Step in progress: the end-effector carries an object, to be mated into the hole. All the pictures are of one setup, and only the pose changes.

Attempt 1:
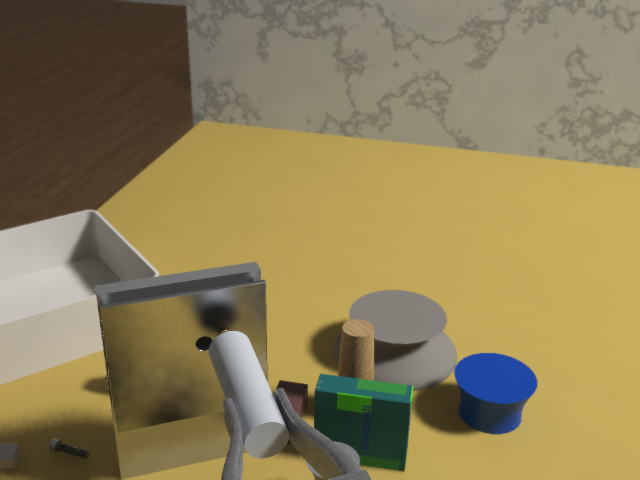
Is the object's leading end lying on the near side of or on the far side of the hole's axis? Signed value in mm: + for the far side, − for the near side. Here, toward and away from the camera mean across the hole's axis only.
-2

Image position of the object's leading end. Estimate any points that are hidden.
(224, 336)

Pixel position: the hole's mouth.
(204, 343)

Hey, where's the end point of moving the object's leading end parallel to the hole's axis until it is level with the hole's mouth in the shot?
(223, 332)

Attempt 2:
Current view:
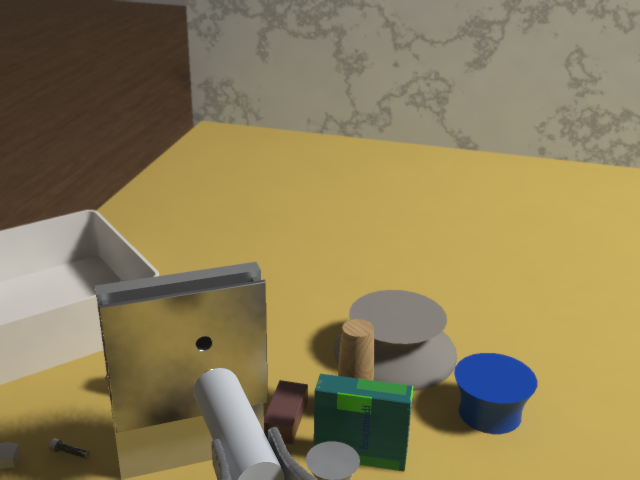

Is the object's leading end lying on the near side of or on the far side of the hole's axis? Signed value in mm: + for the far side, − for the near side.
-6

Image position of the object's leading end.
(209, 375)

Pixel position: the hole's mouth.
(204, 343)

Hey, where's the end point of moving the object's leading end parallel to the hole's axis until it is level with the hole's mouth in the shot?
(196, 336)

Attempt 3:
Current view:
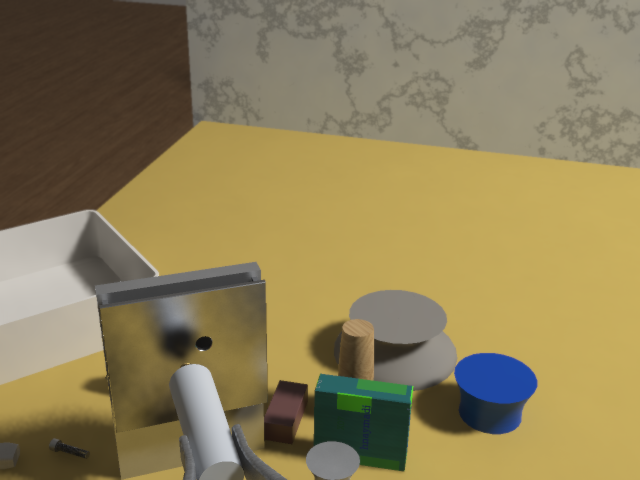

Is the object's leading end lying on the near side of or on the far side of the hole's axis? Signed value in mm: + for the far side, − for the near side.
7

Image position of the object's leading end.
(186, 368)

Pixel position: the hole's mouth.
(204, 343)

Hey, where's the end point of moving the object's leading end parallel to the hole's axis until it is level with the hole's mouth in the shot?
(184, 361)

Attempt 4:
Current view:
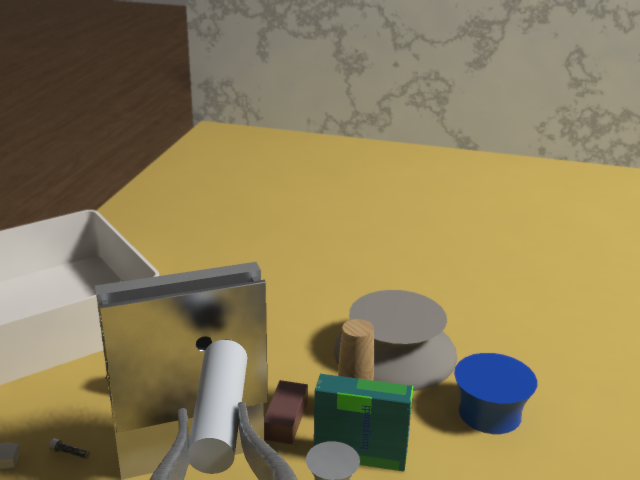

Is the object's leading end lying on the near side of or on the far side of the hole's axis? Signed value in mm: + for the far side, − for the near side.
0

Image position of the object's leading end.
(227, 343)

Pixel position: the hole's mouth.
(204, 343)

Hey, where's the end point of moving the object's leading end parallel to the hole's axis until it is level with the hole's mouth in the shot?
(224, 335)

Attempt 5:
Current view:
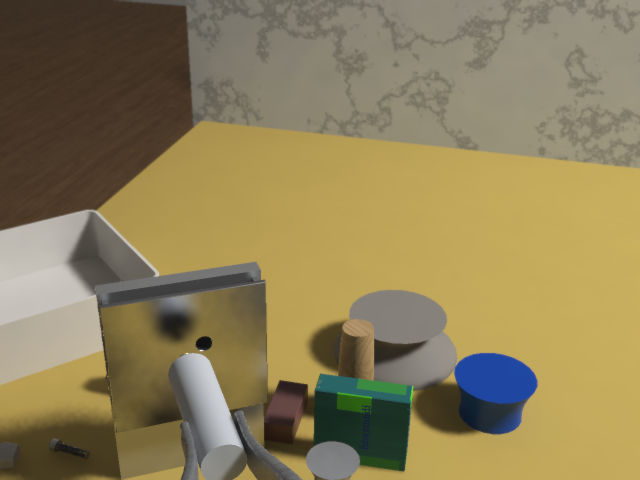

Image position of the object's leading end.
(185, 359)

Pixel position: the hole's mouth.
(204, 343)

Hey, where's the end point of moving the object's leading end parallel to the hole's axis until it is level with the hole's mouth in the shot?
(181, 348)

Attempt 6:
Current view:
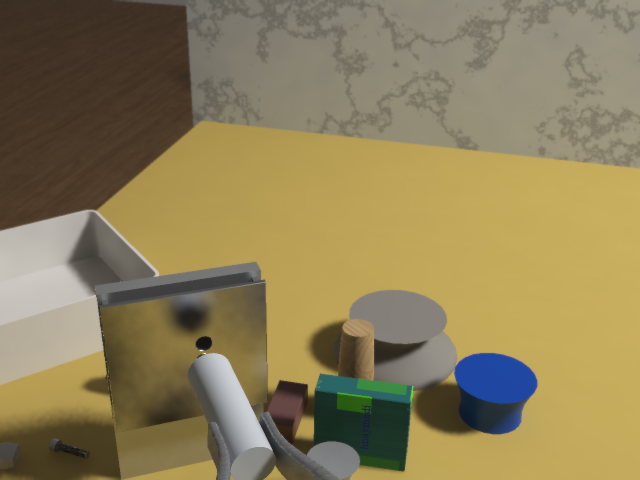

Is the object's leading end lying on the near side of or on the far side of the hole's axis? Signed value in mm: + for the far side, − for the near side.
-1

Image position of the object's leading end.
(202, 358)

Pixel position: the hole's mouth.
(204, 343)

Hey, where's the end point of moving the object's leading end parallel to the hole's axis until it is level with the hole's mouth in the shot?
(197, 343)

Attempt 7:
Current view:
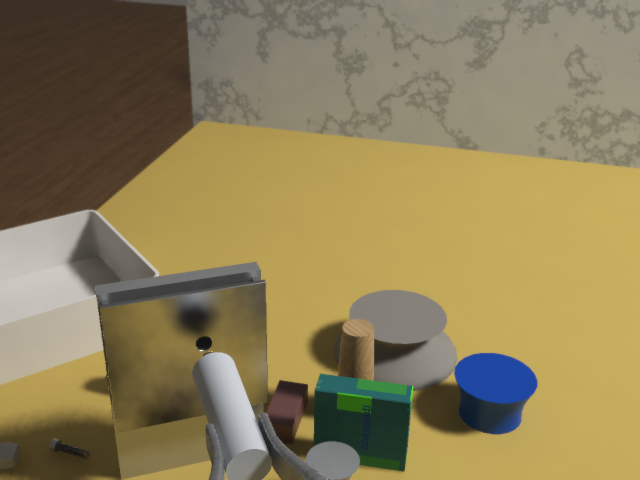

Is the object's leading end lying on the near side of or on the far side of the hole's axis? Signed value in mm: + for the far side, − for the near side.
0

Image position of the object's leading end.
(208, 356)

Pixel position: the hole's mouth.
(204, 343)

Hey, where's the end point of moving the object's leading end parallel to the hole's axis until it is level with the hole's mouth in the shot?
(204, 343)

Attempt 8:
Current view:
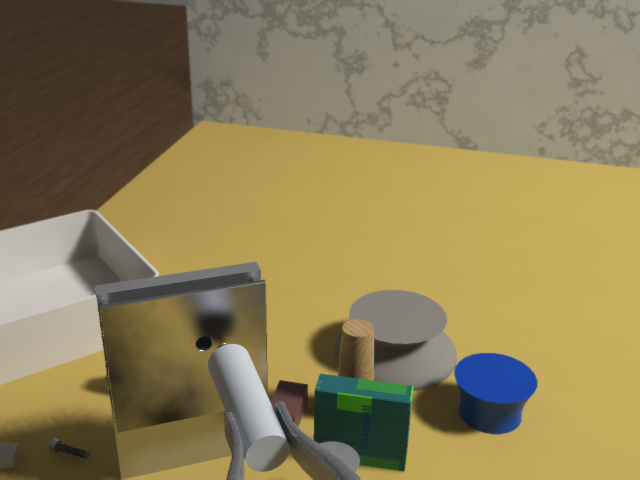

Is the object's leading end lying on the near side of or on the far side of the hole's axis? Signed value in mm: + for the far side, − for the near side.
4

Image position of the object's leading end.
(223, 348)

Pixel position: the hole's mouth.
(204, 343)

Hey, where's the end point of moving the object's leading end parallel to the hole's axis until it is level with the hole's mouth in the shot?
(221, 343)
